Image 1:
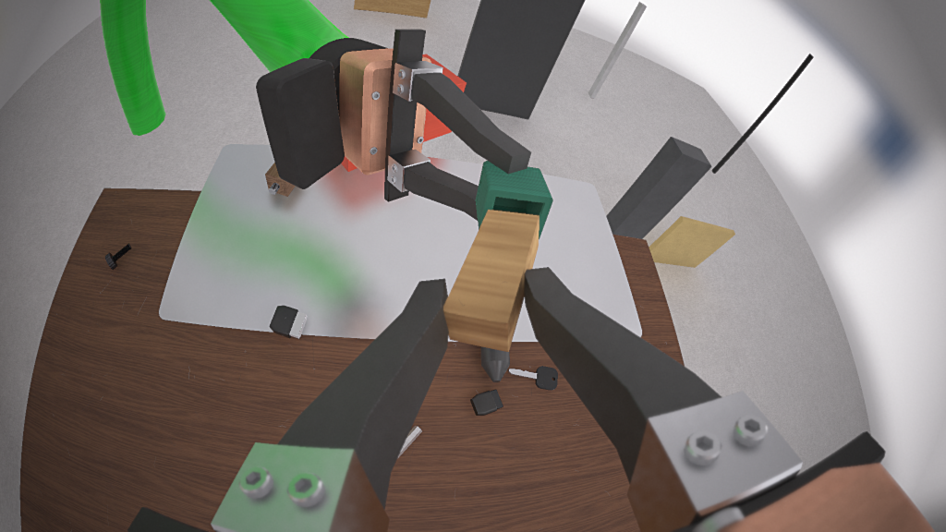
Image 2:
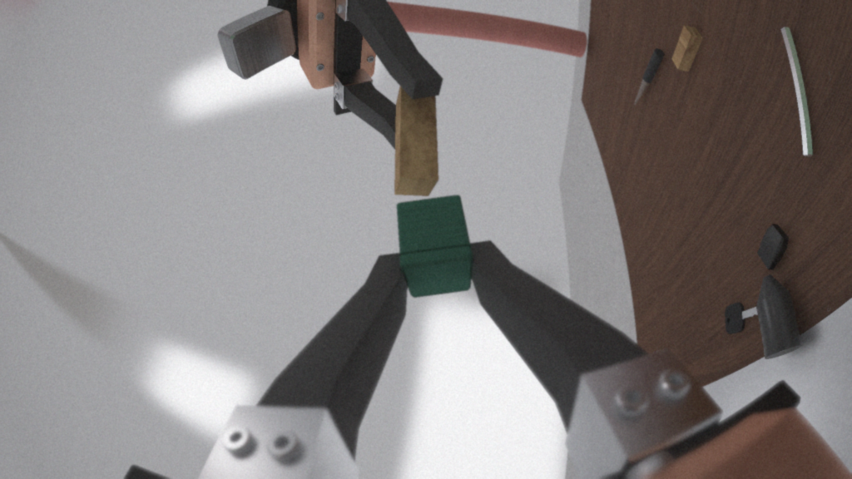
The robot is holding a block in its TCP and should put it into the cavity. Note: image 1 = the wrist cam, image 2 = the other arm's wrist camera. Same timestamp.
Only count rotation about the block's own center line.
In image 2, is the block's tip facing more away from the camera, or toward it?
Toward
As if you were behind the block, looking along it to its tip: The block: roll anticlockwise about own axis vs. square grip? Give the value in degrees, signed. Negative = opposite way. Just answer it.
0
